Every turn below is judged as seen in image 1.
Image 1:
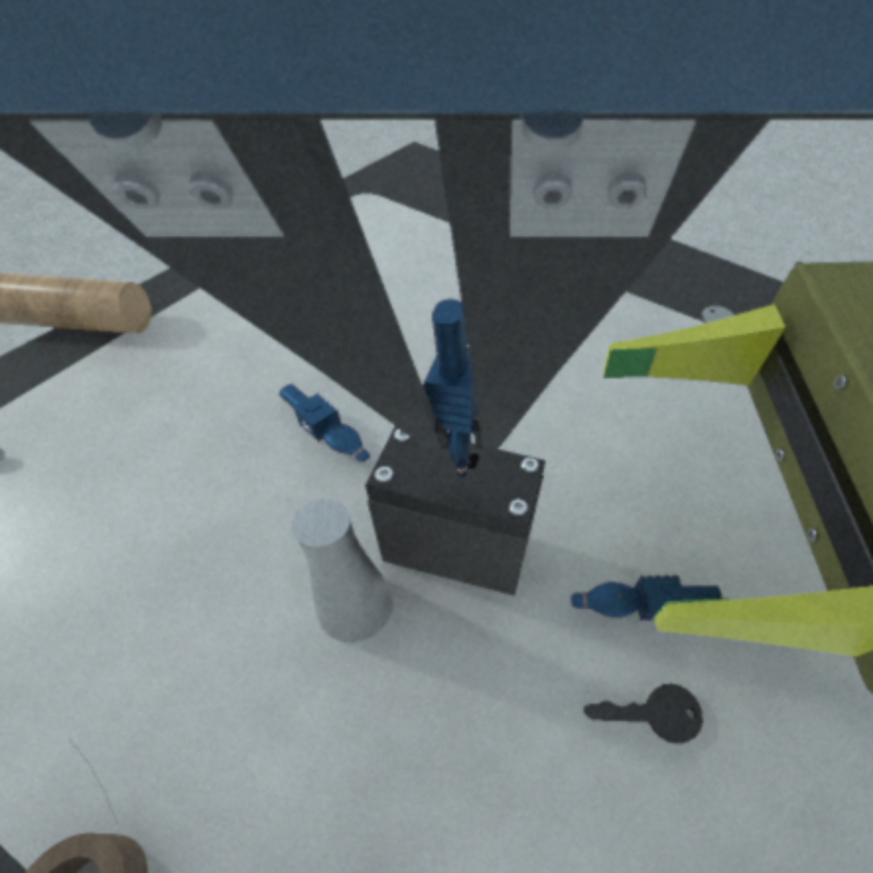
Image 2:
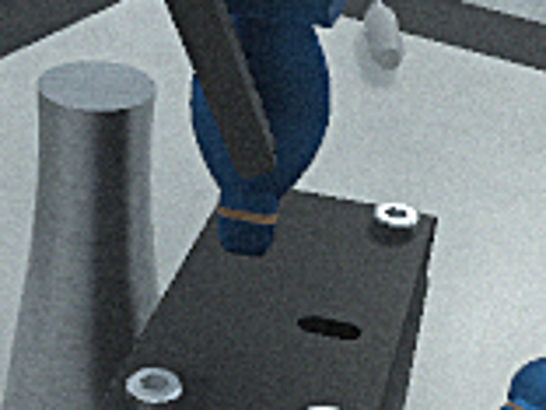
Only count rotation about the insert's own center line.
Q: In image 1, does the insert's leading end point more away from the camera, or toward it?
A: Away
